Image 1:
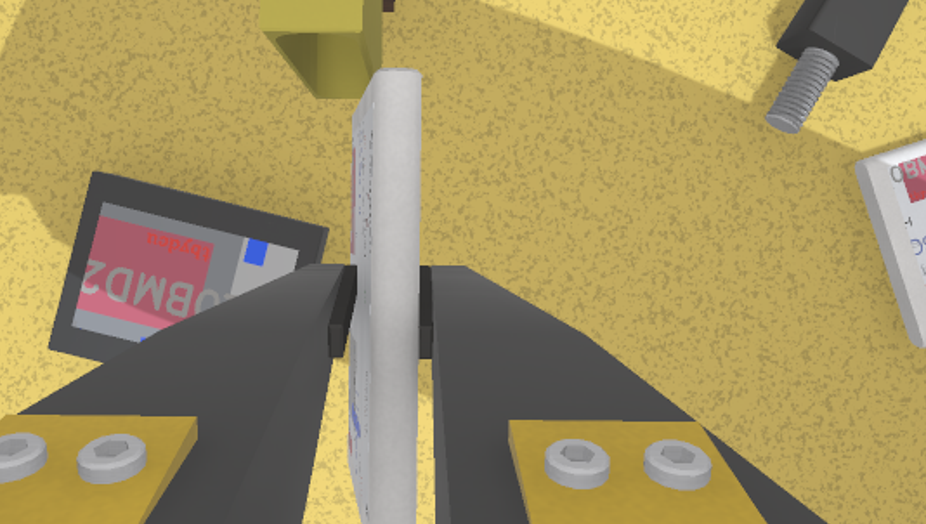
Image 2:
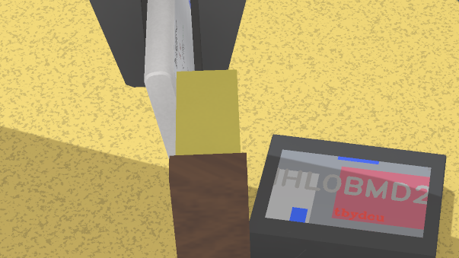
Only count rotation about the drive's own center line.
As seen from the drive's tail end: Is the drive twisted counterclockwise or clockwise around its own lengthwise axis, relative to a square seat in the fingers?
Clockwise
